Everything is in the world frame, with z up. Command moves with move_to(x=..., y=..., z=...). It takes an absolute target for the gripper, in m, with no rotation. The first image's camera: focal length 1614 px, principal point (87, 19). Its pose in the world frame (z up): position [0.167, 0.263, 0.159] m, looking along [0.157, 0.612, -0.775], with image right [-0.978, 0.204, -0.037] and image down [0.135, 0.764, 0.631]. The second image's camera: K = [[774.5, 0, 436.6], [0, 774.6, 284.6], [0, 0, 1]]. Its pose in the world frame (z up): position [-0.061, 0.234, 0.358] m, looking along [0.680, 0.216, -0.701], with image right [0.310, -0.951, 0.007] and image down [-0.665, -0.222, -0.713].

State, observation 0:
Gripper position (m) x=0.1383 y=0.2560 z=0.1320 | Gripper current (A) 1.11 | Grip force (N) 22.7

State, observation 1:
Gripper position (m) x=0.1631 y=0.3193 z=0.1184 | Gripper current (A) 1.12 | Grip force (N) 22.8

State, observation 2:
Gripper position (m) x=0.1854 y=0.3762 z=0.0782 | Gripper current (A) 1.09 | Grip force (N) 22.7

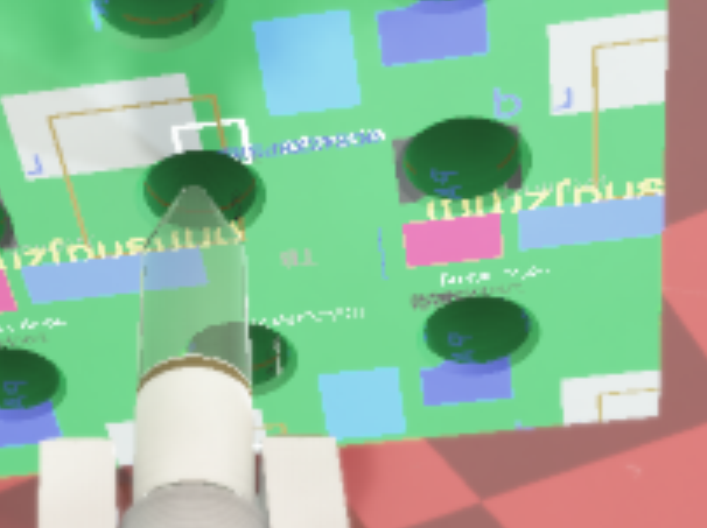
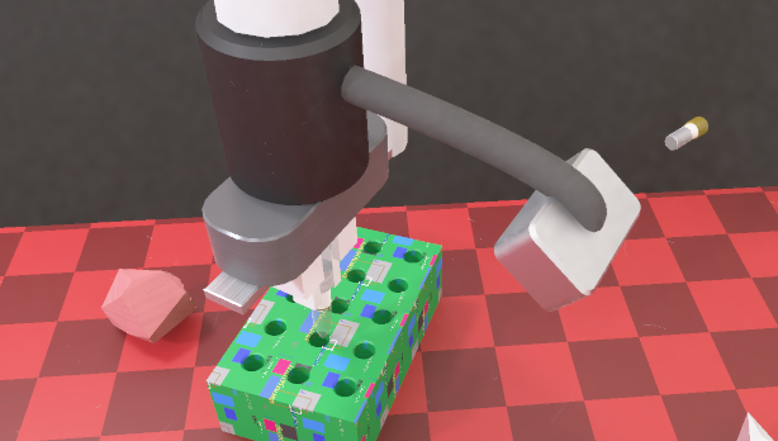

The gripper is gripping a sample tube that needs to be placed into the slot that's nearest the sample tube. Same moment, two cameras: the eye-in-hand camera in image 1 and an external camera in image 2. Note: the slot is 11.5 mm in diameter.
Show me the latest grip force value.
22.7 N
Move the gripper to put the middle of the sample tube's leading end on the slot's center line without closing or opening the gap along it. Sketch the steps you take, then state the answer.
Now at x=0.1854 y=0.3762 z=0.0782
Move by x=-0.0003 y=0.0022 z=0.0000
x: 0.1854 - 0.0003 = 0.1851
y: 0.3762 + 0.0022 = 0.3784
z: 0.0782 + 0.0000 = 0.0782
Final answer: move_to(x=0.1851, y=0.3784, z=0.0782)
